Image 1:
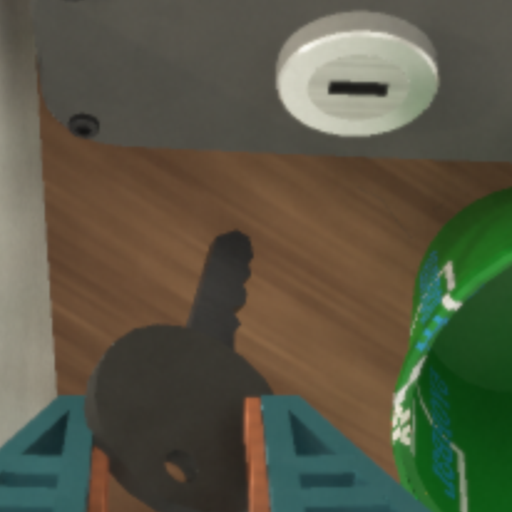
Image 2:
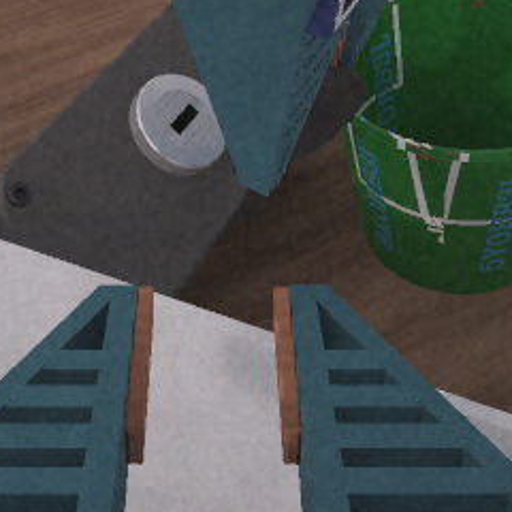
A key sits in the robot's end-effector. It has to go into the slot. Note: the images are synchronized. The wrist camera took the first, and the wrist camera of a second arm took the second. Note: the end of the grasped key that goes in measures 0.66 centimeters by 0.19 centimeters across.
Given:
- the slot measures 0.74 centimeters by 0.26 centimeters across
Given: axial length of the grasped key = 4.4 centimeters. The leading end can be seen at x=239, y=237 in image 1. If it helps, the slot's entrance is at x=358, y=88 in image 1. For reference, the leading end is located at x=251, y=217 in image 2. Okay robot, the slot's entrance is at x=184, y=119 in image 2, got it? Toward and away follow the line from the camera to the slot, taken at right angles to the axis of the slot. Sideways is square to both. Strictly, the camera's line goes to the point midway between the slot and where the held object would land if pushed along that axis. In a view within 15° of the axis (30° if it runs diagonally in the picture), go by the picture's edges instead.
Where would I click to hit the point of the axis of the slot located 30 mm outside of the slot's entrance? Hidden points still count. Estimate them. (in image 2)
x=263, y=42

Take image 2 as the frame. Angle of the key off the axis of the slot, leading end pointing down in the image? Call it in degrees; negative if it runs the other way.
+14

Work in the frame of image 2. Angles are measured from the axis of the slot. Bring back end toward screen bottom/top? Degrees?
Toward screen bottom, 14°

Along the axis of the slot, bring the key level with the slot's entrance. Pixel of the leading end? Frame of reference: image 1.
x=241, y=177

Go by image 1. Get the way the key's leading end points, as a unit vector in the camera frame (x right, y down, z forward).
[0.21, -0.51, 0.83]

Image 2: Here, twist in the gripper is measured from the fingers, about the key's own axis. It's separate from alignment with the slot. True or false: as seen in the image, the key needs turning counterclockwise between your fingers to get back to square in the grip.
True

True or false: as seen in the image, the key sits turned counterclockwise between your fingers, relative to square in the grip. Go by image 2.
False

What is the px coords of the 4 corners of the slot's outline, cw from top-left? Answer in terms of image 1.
x=329, y=80, x=389, y=82, x=386, y=96, x=327, y=93

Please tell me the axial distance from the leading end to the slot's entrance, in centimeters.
0.97 cm

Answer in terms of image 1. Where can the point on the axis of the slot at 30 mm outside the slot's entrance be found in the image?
x=365, y=299

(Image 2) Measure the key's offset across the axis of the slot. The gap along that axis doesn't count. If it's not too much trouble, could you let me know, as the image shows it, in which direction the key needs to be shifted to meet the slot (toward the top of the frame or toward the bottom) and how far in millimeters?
Toward the top of the frame, 21.5 mm

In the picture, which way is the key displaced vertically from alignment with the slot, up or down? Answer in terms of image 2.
Down

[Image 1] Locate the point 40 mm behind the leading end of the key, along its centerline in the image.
x=174, y=475

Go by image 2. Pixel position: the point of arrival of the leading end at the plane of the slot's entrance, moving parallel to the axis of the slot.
x=224, y=238

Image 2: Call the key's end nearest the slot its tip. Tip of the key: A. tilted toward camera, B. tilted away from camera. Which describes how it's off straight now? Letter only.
B

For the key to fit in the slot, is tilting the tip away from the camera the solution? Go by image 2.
No

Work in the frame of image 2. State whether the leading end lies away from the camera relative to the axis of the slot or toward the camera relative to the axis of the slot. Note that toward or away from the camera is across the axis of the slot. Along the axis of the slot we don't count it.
Toward

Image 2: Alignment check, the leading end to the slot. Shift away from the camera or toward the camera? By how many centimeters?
Away, 1.09 cm

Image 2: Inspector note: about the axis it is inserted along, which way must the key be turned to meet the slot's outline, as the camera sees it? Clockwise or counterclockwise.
counterclockwise

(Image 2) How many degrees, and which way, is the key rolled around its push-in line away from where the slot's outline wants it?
26° clockwise.

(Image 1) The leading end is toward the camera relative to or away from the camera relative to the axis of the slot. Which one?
Away

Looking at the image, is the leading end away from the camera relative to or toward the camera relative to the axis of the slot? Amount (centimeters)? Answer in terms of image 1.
Away, 1.88 cm
